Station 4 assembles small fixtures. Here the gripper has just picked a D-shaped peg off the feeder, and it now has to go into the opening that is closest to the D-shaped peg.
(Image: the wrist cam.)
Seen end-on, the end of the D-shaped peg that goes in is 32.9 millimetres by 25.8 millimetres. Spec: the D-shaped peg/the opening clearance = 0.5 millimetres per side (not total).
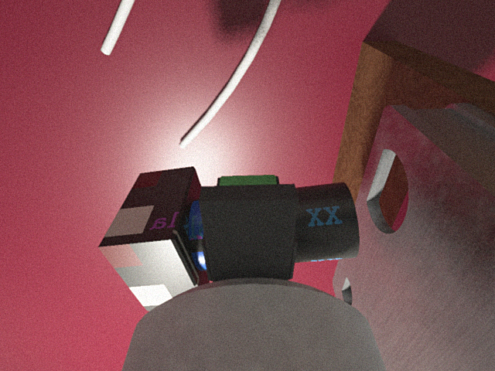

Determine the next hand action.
Swing the D-shaped peg's tail end 4.9° toward the top of the picture and 6.7° to the near side, pivoting on its tip. Shift the D-shaped peg 11 mm toward the top of the picture and 10 mm to the near side. Then guide it straight in.

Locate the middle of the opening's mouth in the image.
[383, 191]

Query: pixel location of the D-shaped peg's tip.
[347, 219]

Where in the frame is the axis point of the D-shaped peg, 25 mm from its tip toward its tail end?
[289, 224]

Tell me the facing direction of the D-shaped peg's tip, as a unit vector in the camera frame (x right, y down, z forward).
[0.99, -0.12, -0.12]

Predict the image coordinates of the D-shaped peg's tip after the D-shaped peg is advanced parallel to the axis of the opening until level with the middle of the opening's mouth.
[374, 218]

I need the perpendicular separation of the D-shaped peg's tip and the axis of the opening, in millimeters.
15

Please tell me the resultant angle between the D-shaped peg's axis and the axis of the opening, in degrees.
8.3
